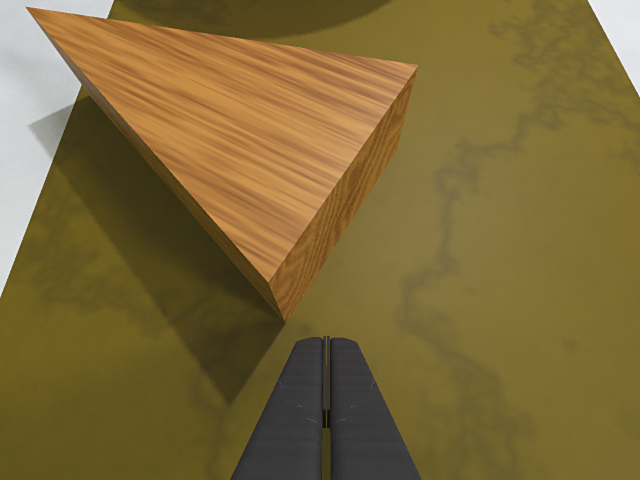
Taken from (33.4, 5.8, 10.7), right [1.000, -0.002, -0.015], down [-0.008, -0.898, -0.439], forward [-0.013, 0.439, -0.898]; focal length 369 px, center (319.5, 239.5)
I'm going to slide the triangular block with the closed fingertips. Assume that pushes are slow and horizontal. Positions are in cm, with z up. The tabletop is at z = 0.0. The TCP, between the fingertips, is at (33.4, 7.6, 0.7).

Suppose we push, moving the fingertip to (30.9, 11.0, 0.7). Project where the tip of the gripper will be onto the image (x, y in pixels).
(245, 231)

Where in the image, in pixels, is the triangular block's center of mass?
(238, 142)

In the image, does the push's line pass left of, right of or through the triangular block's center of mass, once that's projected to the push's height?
Left of it

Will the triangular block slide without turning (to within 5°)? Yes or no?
No
